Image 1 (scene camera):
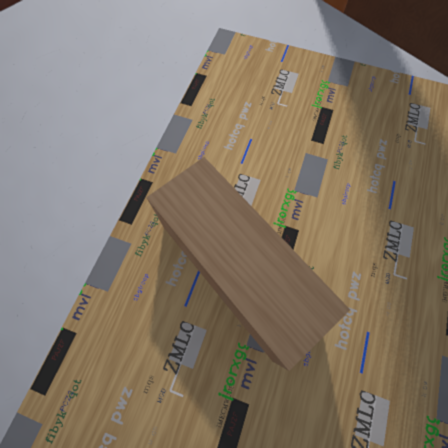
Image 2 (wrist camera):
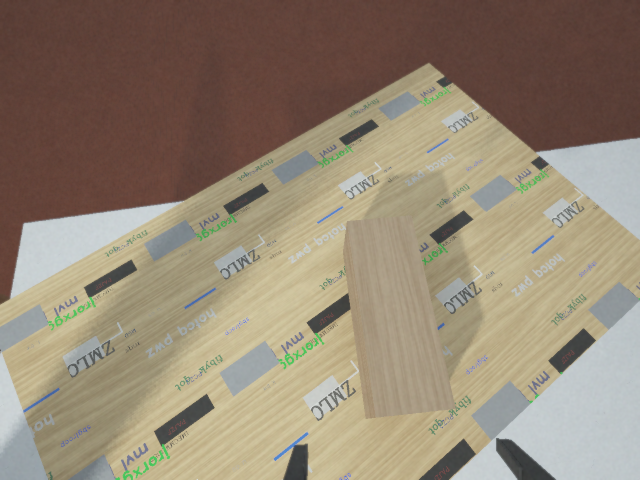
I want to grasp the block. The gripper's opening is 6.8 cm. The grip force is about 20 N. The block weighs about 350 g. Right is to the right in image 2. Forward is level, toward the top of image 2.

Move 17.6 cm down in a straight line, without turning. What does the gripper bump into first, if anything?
Nothing
